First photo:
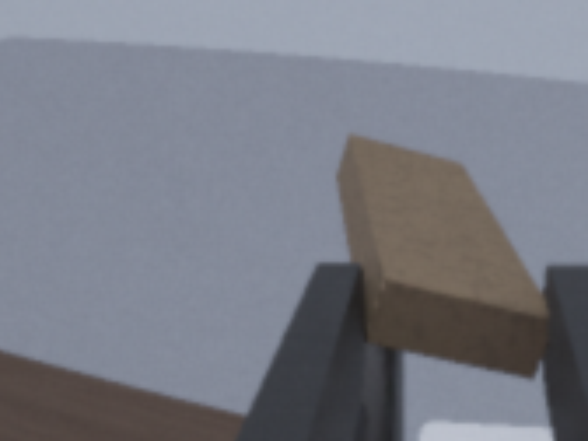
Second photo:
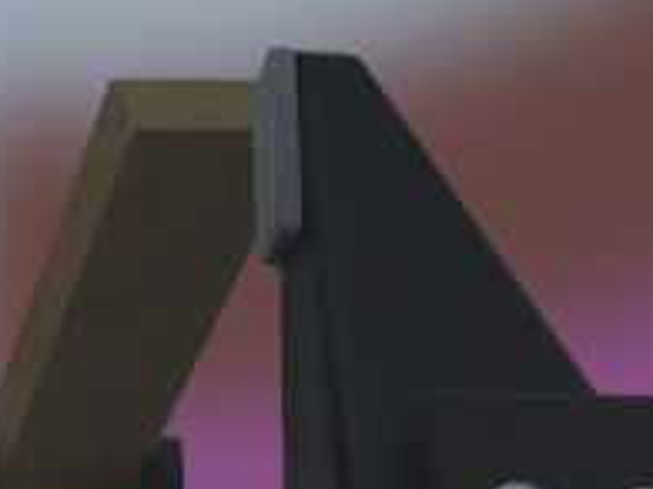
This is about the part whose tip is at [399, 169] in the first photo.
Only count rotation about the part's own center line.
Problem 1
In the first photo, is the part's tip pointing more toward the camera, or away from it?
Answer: Away

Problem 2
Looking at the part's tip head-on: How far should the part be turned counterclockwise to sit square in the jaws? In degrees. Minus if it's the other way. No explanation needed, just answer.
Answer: -17

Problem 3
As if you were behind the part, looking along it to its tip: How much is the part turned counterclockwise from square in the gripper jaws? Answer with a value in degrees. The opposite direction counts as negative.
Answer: -17

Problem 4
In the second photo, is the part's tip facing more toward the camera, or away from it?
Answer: Toward

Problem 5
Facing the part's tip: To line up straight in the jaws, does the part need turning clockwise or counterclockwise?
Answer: Clockwise

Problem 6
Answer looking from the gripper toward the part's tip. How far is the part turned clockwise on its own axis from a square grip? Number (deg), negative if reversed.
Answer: 17
